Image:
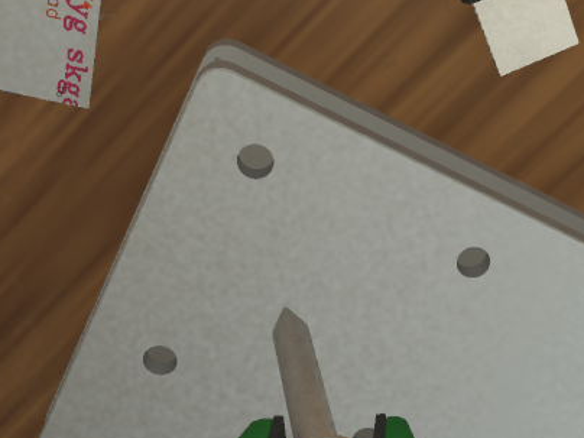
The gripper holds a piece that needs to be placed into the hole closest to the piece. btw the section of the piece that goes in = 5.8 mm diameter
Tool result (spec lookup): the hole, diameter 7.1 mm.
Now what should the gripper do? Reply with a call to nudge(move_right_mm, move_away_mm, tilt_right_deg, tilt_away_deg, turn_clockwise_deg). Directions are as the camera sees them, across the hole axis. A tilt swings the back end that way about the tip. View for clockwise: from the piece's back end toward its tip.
nudge(-7.1, -9.5, -7, 1, 0)
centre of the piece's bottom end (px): (285, 309)
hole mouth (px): (255, 161)
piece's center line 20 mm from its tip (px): (299, 368)
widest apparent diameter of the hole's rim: 37 px
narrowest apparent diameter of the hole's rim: 34 px
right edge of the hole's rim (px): (273, 163)
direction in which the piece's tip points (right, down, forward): [-0.23, -0.49, 0.84]
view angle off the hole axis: 20 degrees
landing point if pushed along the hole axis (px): (288, 211)
